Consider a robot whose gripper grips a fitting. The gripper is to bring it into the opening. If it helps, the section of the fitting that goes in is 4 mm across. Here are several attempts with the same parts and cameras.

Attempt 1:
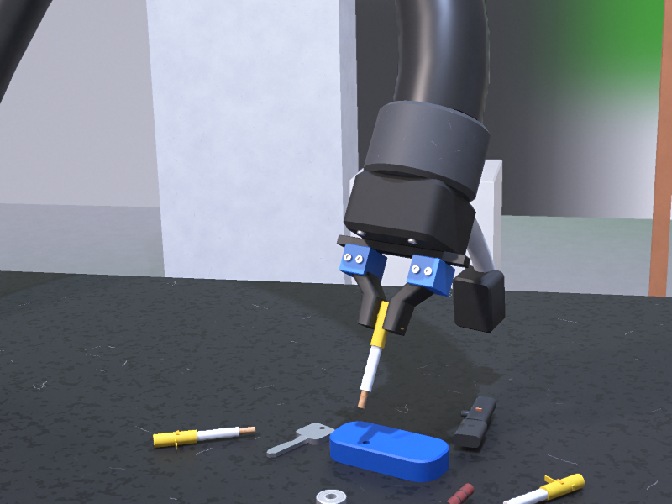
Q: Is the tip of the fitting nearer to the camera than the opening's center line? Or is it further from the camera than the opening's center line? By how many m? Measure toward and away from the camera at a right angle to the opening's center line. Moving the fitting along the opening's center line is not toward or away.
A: 0.0039 m nearer

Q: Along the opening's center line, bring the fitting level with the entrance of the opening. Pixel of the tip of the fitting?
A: x=361, y=445

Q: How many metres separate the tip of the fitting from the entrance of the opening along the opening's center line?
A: 0.0234 m

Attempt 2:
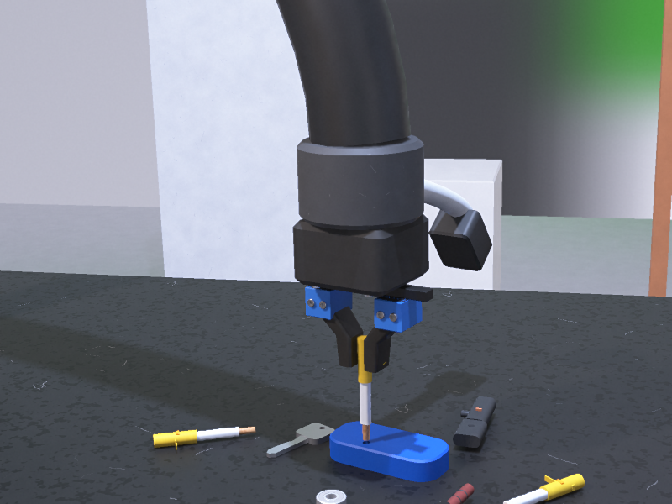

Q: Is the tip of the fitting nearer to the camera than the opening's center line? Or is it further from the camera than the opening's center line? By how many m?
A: 0.0000 m

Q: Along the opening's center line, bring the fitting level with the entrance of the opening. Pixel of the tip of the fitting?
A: x=366, y=442

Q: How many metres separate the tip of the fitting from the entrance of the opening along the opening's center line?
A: 0.0019 m

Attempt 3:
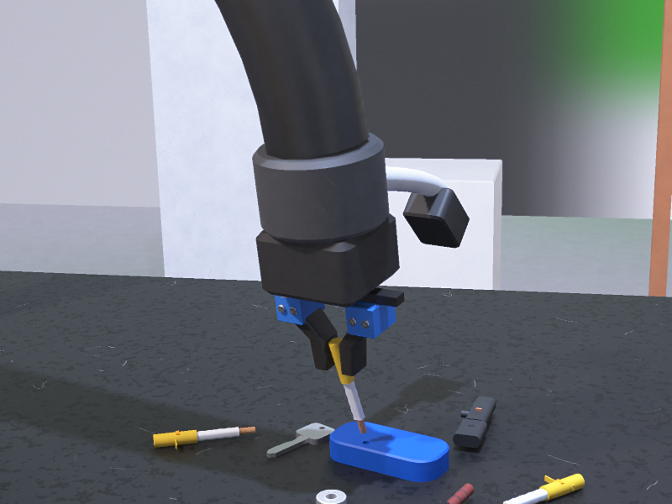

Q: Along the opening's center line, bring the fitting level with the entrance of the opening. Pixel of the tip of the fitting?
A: x=364, y=442

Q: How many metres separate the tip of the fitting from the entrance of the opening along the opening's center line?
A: 0.0067 m
